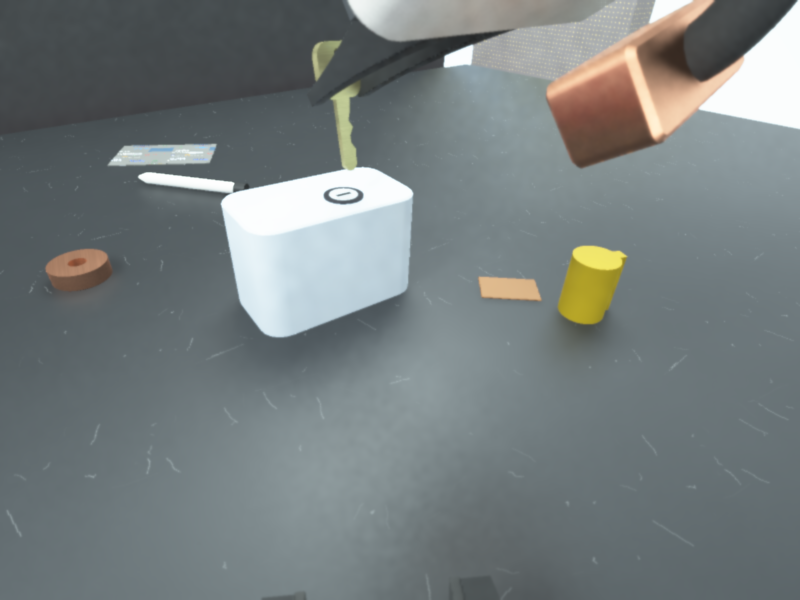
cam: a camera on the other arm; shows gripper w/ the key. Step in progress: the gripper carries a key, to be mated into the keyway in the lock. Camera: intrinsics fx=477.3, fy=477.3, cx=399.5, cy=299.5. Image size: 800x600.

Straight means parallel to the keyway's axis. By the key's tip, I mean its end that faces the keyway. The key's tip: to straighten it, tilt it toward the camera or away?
Away, by 10°.

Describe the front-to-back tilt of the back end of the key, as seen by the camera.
Leaning away from the camera

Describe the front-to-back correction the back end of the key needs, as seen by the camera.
Leaning toward the camera

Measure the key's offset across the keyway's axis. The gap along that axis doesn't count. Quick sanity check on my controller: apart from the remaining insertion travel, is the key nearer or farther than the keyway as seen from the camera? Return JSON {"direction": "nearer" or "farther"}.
{"direction": "farther"}

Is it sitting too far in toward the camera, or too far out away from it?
Too far out away from it

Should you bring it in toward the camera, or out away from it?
In toward the camera

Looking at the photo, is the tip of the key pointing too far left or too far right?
It's pointing too far right.

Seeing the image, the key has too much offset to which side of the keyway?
The right

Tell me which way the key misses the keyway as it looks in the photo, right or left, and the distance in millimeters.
Right, 4.0 millimeters

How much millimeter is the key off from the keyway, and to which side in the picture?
4.0 mm to the right
